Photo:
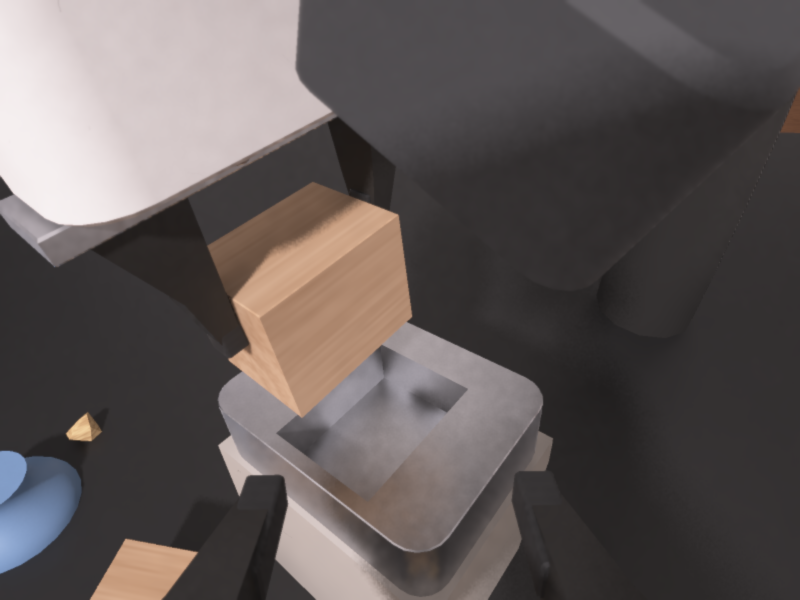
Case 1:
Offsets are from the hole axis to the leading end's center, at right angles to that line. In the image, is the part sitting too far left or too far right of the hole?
Left
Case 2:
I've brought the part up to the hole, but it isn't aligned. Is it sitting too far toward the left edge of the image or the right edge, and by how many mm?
The left edge, 14.1 mm
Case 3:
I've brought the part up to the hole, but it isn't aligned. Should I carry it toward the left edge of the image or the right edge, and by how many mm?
The right edge, 14.1 mm
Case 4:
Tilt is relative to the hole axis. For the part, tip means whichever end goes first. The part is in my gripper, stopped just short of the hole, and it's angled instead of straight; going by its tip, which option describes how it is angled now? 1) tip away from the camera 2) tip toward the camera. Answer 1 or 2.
1
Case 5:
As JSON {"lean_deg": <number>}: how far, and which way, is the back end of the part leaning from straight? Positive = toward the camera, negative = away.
{"lean_deg": 5}
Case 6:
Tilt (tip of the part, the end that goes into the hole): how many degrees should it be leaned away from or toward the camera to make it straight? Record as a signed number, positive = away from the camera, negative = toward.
-5°
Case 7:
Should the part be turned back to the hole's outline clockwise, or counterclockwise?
counterclockwise
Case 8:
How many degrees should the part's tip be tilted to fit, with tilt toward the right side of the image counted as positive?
-4°
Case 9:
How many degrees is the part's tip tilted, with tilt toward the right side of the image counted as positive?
4°
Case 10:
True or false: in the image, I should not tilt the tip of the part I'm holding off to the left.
False
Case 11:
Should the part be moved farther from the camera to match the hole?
No
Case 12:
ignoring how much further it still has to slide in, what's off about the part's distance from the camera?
it's too far
